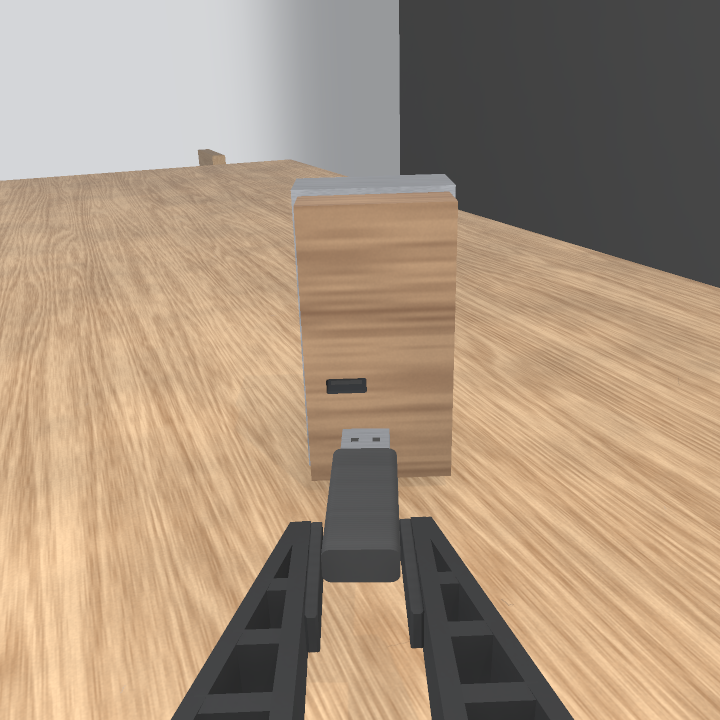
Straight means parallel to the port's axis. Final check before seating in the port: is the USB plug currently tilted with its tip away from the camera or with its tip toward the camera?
It is tilted with its tip 2° toward the camera.

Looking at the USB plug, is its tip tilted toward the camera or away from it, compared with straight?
toward

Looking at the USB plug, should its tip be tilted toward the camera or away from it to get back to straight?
away

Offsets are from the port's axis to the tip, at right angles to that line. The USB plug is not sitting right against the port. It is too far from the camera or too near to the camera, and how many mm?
Too near to the camera, by 4.0 mm.

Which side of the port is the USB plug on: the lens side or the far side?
the lens side

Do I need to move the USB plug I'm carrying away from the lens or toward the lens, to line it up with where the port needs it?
I need to move it away from the lens.

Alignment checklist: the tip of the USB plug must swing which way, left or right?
left

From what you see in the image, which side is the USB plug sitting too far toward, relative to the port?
The right

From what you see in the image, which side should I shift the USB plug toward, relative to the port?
The left

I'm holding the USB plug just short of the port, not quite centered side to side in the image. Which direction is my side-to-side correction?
Leftward.
